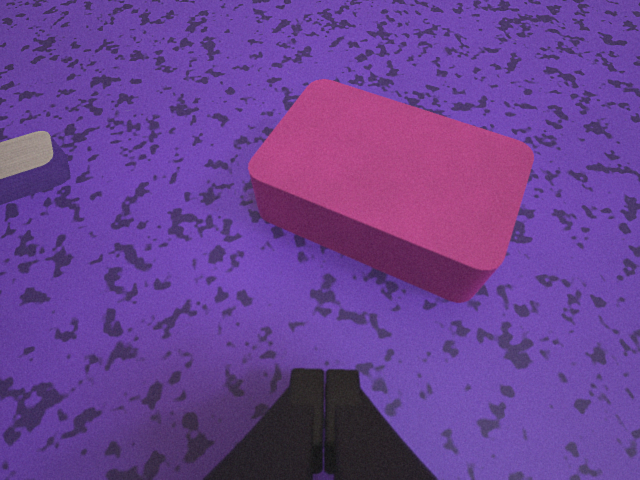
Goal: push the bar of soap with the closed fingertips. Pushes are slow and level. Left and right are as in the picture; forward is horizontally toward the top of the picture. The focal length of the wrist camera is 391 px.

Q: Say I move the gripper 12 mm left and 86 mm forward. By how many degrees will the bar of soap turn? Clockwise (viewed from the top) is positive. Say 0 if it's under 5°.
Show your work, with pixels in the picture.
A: The push goes from (324, 382) to (292, 146).
In the picture, it goes mostly up.
The center of mass is at (386, 182). Projected to the push's height, it's at (385, 186).
The push's line passes left of the center of mass.
Pushing up, left of the center of mass, turns it clockwise.
Answer: 34
